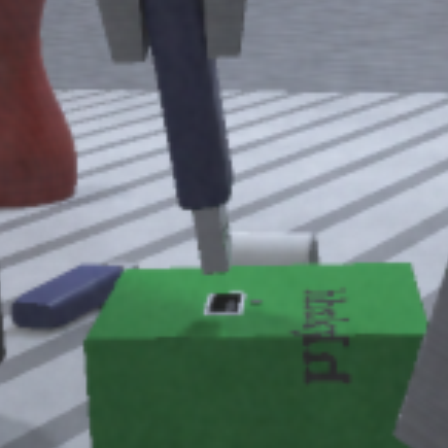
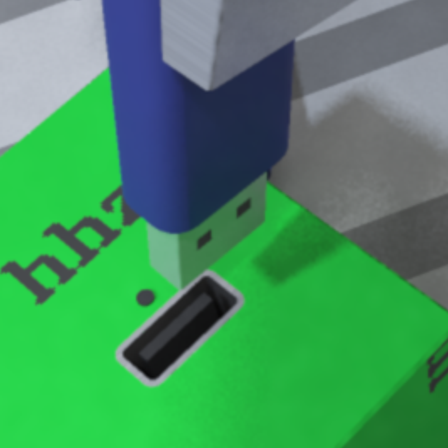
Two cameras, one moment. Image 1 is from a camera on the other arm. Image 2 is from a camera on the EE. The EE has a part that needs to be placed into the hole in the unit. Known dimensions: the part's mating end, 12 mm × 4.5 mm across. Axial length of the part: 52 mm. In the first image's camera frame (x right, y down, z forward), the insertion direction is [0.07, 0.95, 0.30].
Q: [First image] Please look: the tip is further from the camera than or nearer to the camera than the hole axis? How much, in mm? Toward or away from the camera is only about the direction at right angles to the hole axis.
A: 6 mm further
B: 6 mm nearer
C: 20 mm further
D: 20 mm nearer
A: B
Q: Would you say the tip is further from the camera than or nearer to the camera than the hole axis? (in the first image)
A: Nearer
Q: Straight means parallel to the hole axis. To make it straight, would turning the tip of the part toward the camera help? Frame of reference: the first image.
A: Yes
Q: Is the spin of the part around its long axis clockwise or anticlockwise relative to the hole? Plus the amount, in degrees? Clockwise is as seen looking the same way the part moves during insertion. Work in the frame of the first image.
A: 0°
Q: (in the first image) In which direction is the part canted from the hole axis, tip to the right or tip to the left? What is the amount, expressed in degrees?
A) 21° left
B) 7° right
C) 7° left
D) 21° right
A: B
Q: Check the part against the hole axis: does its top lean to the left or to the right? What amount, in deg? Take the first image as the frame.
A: 7° left
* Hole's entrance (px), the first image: [225, 303]
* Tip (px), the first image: [218, 261]
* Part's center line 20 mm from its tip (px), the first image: [199, 147]
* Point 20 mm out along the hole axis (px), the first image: [220, 191]
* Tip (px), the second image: [208, 243]
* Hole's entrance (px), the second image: [180, 327]
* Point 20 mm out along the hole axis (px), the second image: [138, 220]
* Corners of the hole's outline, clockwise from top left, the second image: [119, 354], [206, 273], [240, 300], [153, 383]
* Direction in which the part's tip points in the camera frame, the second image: [-0.02, 0.56, 0.83]
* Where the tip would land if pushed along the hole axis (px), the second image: [223, 291]
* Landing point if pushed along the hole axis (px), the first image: [220, 313]
